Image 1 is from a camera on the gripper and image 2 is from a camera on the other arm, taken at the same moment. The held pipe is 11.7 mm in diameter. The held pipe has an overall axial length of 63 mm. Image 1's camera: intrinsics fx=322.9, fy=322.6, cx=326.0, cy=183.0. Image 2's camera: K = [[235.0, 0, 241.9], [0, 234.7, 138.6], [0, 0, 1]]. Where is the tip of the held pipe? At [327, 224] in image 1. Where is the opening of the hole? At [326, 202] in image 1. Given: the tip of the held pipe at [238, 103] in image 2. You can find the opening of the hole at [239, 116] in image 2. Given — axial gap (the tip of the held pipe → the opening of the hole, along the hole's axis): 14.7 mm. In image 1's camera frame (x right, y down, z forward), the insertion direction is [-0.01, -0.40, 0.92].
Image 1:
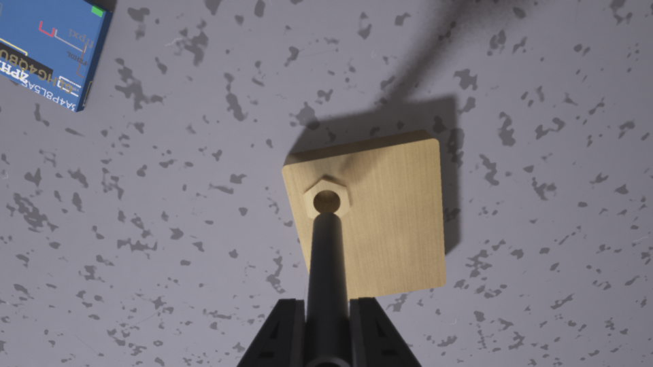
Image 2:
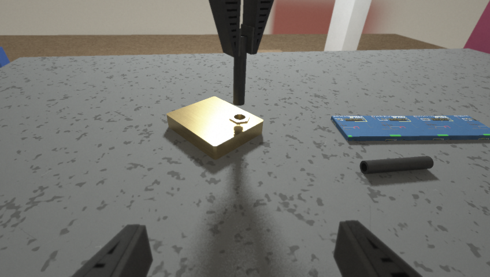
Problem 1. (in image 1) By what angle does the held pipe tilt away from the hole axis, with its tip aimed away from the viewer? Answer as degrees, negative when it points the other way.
-1
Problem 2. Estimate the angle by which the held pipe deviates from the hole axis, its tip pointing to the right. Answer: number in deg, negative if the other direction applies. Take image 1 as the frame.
+1
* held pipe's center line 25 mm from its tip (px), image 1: [327, 264]
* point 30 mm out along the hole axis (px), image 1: [327, 240]
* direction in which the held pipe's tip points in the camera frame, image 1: [0.00, -0.42, 0.91]
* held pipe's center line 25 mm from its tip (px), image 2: [239, 79]
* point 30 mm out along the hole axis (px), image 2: [240, 89]
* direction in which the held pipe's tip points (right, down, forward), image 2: [-0.04, 0.83, 0.55]
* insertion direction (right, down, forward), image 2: [-0.04, 0.82, 0.57]
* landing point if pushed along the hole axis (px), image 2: [238, 115]
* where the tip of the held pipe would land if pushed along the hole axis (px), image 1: [326, 207]
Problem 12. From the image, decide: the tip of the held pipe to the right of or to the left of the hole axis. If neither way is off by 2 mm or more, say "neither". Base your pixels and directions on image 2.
neither
